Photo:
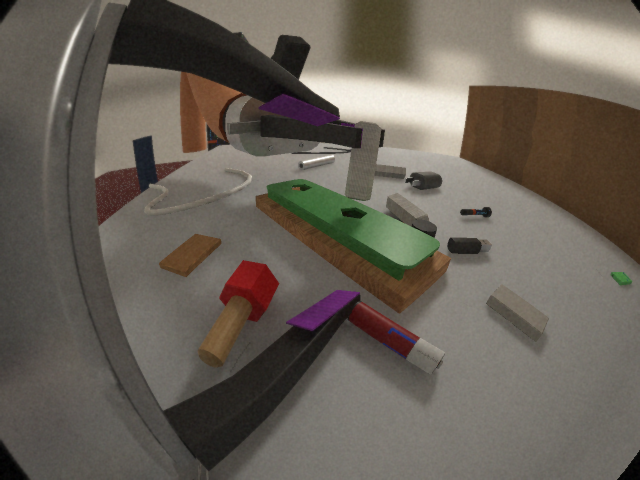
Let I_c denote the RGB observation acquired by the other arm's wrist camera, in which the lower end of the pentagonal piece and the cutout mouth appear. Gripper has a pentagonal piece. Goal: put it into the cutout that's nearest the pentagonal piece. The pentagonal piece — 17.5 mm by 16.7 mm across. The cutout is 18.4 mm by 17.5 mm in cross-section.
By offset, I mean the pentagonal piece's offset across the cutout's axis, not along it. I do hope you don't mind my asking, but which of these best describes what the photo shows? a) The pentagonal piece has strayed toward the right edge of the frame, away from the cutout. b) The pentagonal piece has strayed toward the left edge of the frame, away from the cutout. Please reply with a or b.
a

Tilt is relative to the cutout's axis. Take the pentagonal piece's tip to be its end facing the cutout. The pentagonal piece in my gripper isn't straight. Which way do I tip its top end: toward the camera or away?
Toward the camera.

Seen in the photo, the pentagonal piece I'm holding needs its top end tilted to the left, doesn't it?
Yes
